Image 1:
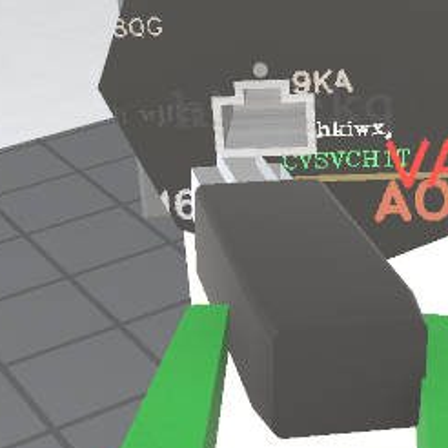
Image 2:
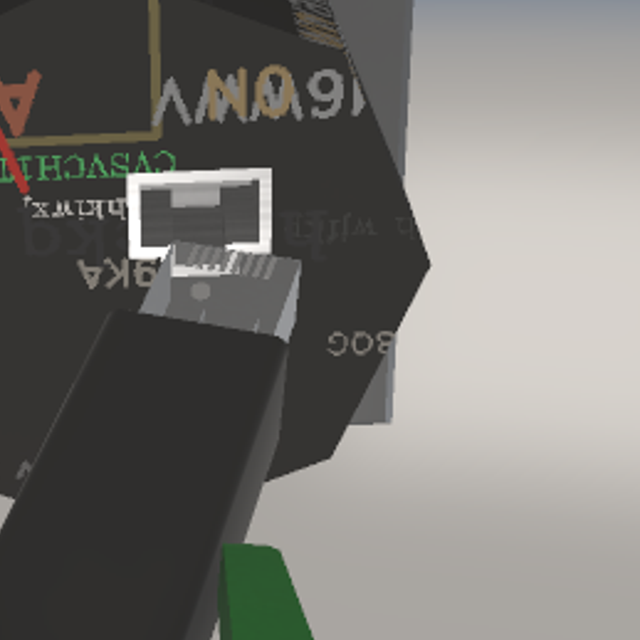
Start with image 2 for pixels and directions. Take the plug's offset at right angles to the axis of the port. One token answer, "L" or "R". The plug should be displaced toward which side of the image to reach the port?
L
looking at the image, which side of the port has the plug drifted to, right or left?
right
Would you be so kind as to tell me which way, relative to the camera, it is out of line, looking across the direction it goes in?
Toward the camera
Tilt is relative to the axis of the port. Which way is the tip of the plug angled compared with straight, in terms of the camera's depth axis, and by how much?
Toward the camera, 6°
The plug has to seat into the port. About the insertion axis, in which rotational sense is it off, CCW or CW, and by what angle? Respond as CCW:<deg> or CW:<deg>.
CW:4
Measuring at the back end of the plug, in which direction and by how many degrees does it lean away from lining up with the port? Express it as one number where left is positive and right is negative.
+16°
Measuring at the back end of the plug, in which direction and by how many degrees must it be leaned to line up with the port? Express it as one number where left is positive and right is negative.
-16°
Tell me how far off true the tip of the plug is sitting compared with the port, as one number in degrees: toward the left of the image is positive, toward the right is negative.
-16°
